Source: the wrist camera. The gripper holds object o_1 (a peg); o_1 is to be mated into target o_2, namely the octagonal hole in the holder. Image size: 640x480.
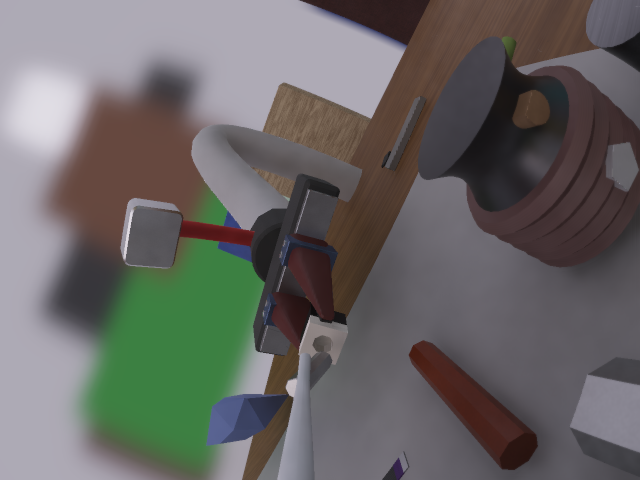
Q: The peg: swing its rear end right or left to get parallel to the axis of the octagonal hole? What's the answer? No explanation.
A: Right
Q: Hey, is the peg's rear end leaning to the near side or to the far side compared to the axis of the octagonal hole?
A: Near side
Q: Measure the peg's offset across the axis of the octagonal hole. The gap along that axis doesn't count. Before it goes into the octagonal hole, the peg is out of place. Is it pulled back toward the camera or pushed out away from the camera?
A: Pushed out
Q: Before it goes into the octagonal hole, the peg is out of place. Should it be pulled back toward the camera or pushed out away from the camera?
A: Pulled back
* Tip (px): [323, 359]
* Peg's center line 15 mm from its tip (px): [312, 371]
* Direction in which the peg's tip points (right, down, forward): [0.30, -0.03, 0.95]
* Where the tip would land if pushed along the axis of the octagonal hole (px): [323, 347]
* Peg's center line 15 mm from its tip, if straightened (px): [323, 377]
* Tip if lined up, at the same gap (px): [323, 356]
